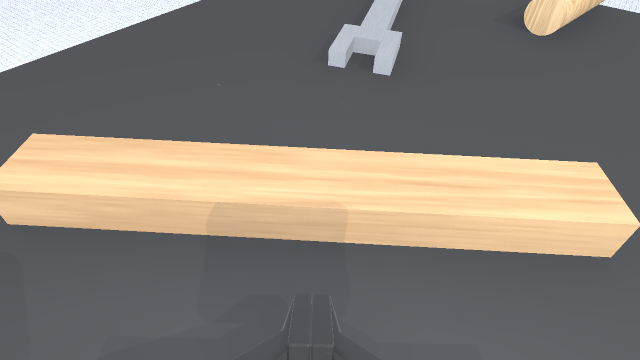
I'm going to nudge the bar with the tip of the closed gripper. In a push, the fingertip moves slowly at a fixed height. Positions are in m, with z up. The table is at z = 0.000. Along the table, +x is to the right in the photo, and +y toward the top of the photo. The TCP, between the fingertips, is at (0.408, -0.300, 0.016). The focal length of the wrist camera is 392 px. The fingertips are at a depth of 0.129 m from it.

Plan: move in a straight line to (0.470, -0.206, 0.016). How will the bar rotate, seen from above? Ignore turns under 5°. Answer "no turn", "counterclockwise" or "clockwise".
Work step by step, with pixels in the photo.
The push goes from (311, 313) to (435, 140).
In the photo, it goes mostly up.
The center of mass is at (309, 192). Projected to the push's height, it's at (309, 184).
The push's line passes right of the center of mass.
Pushing up, right of the center of mass, turns it counterclockwise.
Answer: counterclockwise
